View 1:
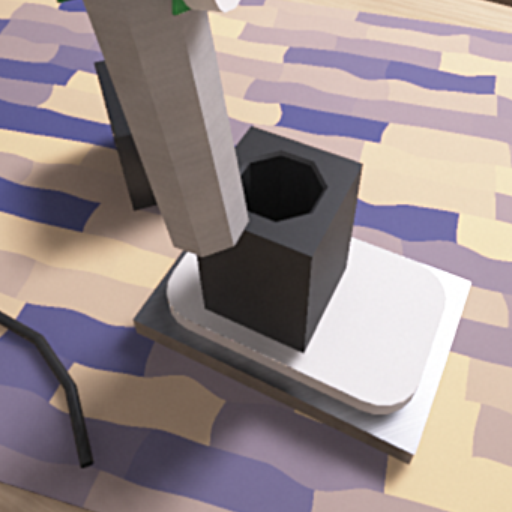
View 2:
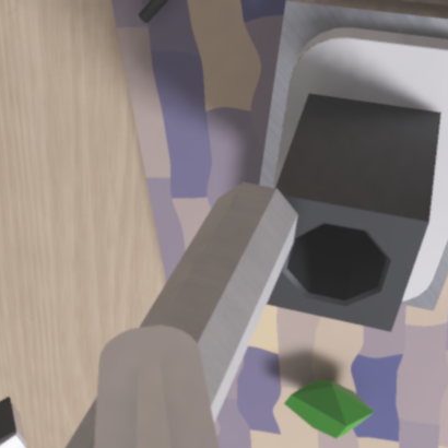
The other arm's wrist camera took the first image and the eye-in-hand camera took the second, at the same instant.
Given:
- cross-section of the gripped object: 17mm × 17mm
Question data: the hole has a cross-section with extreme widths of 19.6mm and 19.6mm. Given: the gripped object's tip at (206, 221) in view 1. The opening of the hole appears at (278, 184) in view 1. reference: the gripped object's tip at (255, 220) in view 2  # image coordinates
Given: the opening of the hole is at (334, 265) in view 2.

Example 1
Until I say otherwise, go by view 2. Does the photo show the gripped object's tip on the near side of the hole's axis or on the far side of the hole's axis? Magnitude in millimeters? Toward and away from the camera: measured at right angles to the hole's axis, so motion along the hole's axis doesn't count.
near side, 7.4 mm
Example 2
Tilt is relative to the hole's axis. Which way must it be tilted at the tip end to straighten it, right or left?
left
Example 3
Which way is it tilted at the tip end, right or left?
right
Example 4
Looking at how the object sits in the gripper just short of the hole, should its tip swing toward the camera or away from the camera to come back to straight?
Its tip should swing 4° toward the camera.
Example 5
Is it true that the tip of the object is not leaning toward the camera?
Yes
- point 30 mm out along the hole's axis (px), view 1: (279, 82)
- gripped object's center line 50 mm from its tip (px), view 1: (152, 29)
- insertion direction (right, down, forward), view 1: [0.00, 0.68, 0.74]
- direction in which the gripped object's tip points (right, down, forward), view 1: [0.09, 0.65, 0.75]
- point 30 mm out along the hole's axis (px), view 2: (311, 364)
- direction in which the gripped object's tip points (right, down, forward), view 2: [0.41, -0.61, 0.68]
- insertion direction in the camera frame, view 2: [0.35, -0.67, 0.66]
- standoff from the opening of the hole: 1.3 mm
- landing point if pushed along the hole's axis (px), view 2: (256, 216)
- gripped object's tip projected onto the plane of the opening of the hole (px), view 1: (207, 225)
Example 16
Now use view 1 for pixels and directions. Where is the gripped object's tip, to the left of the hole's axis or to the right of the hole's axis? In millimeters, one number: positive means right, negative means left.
-16.6
